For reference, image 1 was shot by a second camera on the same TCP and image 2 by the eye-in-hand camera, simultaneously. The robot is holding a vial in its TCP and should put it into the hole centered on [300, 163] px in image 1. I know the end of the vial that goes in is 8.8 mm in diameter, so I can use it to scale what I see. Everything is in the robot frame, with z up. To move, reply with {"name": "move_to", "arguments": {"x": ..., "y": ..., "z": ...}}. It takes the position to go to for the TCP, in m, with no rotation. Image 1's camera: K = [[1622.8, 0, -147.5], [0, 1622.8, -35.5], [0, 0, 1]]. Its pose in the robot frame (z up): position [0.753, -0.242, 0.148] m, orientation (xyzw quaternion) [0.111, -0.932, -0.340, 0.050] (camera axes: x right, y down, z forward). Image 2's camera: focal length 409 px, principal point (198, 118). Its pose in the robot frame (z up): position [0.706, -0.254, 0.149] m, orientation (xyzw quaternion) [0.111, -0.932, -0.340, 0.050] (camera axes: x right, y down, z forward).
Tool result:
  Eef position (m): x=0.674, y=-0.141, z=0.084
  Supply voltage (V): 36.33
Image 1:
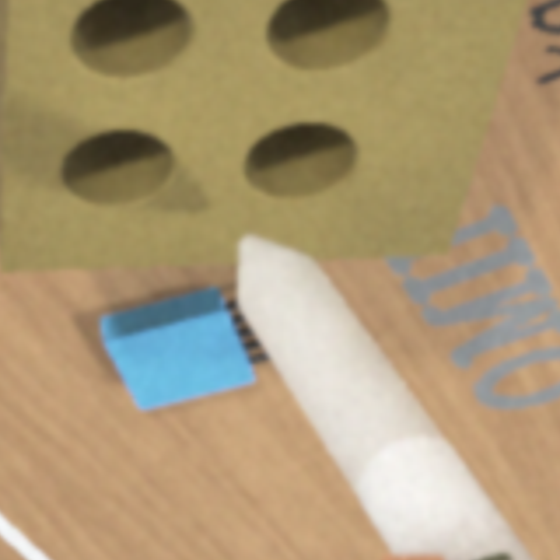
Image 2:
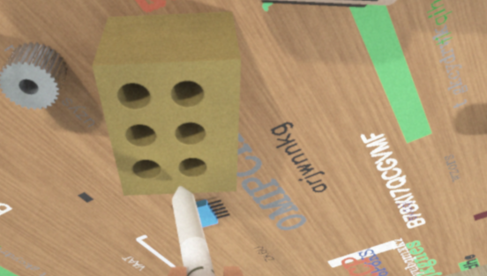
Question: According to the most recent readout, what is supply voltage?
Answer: 36.33 V
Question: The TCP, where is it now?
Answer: x=0.674, y=-0.141, z=0.084
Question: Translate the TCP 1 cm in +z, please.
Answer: {"name": "move_to", "arguments": {"x": 0.674, "y": -0.141, "z": 0.094}}
